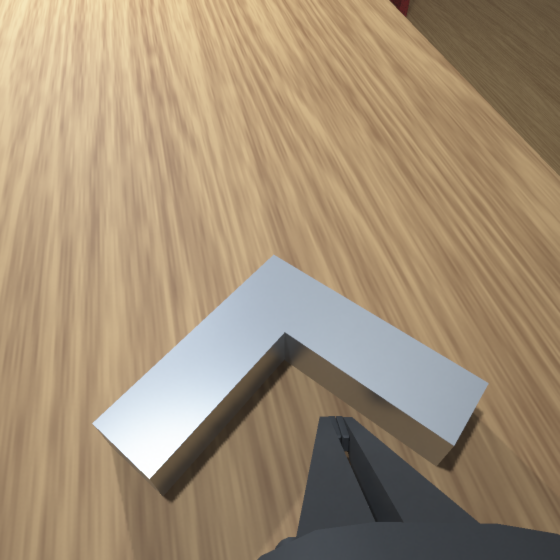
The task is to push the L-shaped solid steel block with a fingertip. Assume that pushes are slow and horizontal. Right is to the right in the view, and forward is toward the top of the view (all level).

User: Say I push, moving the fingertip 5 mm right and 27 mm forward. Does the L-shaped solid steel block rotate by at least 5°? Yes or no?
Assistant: Yes

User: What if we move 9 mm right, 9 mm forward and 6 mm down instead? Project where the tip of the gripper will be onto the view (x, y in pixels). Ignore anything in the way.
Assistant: (355, 405)

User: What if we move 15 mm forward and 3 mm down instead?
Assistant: (330, 385)

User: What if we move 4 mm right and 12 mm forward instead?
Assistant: (344, 390)

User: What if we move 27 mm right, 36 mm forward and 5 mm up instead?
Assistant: (400, 326)
